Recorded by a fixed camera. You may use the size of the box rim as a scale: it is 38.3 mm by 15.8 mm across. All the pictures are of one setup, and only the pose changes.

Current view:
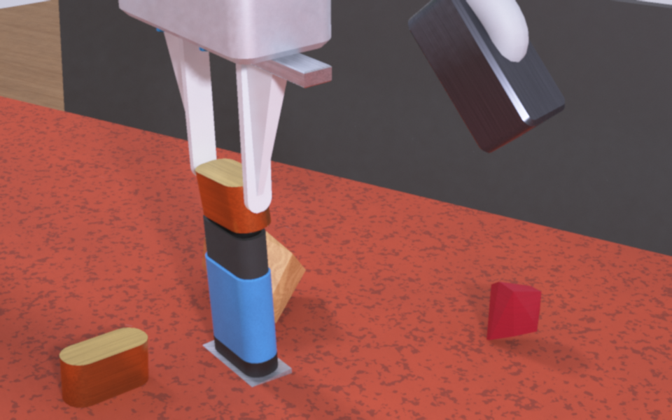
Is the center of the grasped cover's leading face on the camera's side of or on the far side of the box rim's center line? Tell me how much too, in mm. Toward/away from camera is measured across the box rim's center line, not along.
5.2 mm to the camera's side
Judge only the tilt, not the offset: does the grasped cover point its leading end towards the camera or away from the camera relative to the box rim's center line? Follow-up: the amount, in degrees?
3 deg towards
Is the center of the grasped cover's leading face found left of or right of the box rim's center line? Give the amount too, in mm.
1.6 mm right
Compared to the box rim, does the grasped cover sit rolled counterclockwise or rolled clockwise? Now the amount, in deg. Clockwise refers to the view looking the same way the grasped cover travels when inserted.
2 deg clockwise
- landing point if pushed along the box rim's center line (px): [237, 228]
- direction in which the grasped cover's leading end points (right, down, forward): [0.12, 0.91, 0.40]

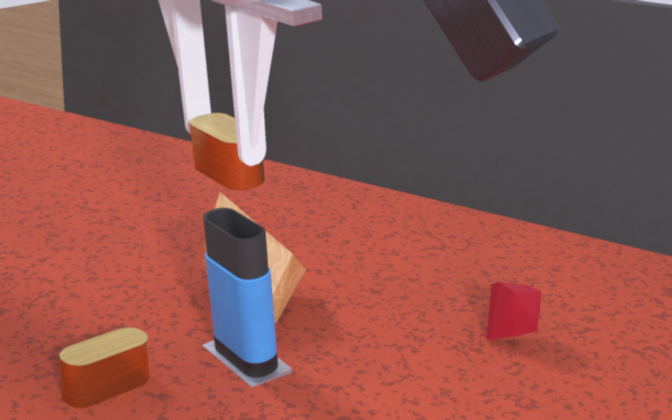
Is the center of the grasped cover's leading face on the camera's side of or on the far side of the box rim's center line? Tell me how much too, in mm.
0.0 mm
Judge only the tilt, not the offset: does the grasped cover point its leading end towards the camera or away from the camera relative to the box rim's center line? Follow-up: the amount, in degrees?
0 deg
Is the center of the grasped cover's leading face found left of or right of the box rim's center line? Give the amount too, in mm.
0.0 mm
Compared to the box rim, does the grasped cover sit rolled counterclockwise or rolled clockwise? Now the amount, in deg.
0 deg
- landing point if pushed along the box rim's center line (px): [233, 223]
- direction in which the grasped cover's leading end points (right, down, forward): [0.04, 0.90, 0.44]

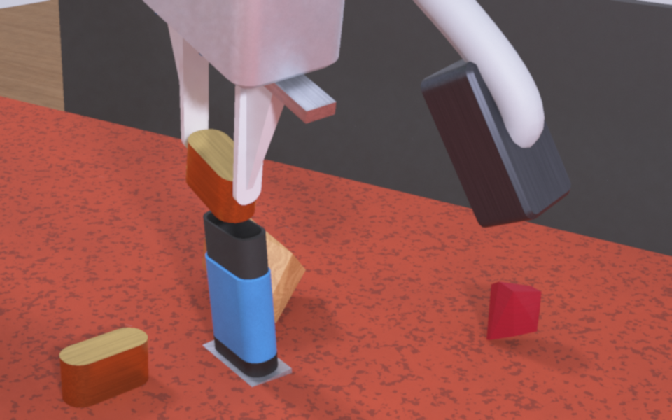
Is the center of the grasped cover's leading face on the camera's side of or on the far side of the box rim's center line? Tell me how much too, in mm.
5.8 mm to the camera's side
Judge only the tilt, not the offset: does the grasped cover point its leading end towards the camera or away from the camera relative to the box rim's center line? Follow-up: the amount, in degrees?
12 deg away
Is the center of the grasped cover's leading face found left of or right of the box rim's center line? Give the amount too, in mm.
5.0 mm left
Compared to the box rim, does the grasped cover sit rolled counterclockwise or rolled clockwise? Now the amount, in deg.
2 deg clockwise
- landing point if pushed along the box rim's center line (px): [223, 230]
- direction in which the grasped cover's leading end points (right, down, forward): [-0.14, 0.79, 0.60]

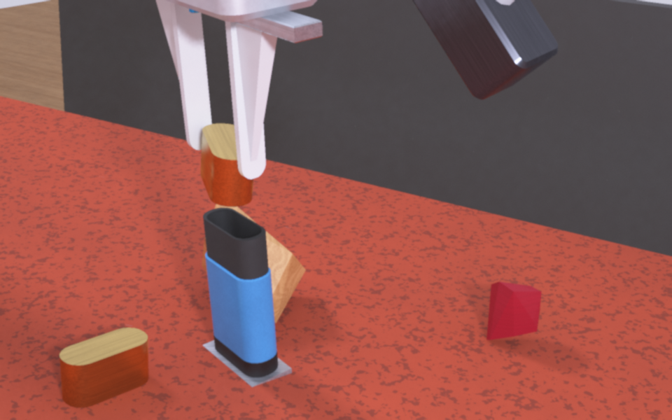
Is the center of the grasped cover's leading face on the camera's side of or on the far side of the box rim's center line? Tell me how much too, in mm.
1.2 mm to the camera's side
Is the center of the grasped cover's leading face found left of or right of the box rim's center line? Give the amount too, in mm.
2.1 mm left
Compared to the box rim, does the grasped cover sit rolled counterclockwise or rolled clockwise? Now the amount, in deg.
21 deg clockwise
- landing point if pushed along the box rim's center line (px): [229, 225]
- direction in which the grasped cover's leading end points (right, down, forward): [-0.10, 0.89, 0.44]

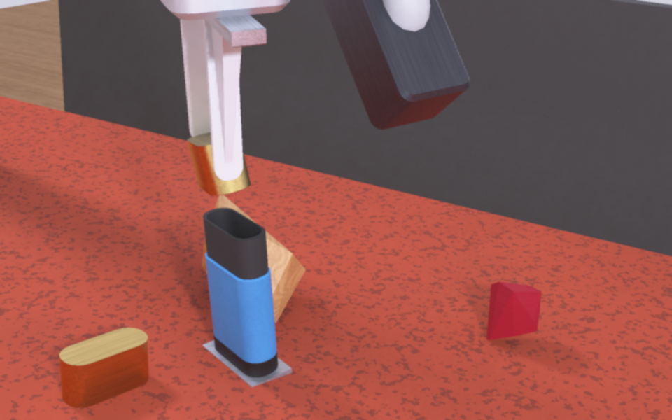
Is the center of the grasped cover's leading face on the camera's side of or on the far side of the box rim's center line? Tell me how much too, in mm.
4.1 mm to the camera's side
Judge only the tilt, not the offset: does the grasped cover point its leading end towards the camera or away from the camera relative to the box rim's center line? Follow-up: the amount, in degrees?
13 deg towards
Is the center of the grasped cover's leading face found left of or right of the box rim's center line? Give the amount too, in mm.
2.6 mm left
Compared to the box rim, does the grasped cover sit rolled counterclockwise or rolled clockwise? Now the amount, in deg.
17 deg clockwise
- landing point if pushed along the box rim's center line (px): [228, 228]
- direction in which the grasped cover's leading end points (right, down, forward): [0.21, 0.95, 0.24]

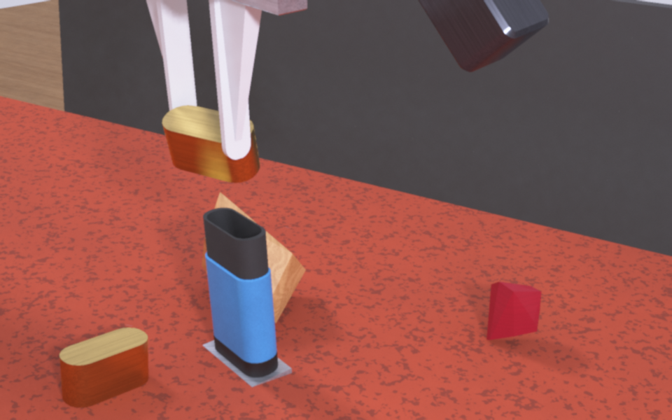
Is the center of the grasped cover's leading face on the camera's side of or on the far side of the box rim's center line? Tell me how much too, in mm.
2.3 mm to the camera's side
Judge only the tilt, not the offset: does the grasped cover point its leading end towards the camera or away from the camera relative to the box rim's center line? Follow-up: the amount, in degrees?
17 deg away
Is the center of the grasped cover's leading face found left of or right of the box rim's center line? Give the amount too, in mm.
5.3 mm left
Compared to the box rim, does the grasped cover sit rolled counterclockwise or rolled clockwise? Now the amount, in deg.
27 deg counterclockwise
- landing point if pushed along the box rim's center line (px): [222, 226]
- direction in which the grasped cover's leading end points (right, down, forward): [0.08, 0.73, 0.68]

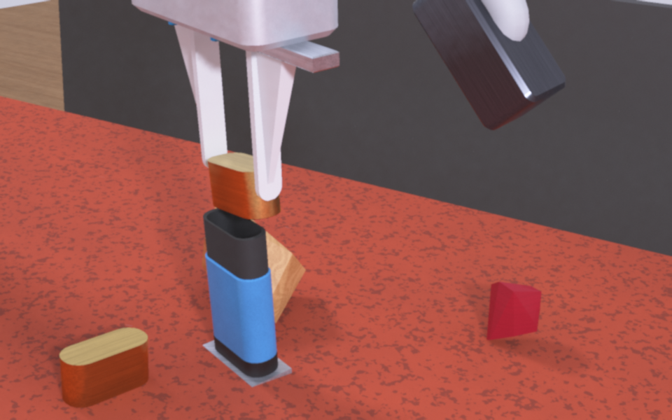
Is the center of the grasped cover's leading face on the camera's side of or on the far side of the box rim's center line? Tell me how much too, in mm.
4.4 mm to the far side
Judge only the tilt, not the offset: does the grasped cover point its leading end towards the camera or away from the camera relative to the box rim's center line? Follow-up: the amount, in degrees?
9 deg towards
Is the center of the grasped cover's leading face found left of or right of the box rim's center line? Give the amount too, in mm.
6.3 mm right
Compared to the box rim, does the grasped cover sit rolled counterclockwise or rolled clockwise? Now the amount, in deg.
0 deg
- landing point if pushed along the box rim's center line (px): [247, 218]
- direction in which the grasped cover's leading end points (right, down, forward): [0.08, 0.95, 0.30]

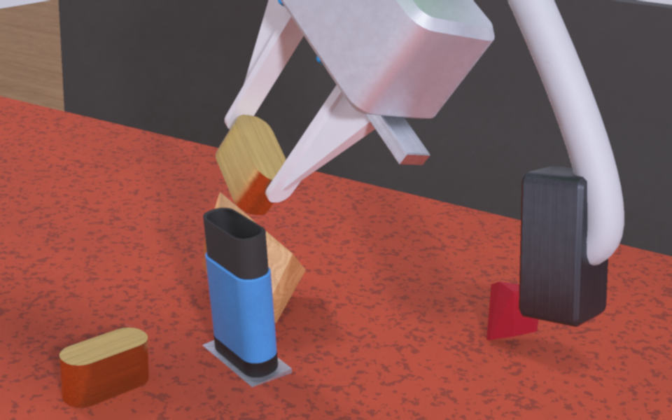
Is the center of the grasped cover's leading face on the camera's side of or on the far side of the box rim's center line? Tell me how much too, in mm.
3.4 mm to the far side
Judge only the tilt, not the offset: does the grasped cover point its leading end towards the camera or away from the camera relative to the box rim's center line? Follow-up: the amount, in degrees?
18 deg away
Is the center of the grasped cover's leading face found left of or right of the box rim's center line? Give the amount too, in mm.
5.3 mm right
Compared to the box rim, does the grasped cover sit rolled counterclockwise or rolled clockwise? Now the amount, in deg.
9 deg clockwise
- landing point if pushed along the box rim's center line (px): [245, 219]
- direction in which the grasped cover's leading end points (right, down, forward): [-0.50, 0.66, 0.56]
